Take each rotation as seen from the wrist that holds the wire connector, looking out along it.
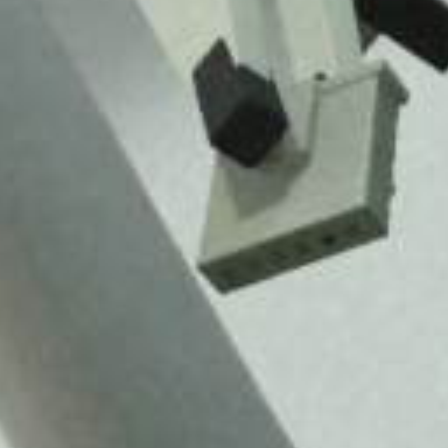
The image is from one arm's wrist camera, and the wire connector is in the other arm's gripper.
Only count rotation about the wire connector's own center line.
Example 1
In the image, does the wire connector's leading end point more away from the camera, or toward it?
Toward

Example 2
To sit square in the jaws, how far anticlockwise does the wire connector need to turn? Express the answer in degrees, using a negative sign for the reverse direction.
-20
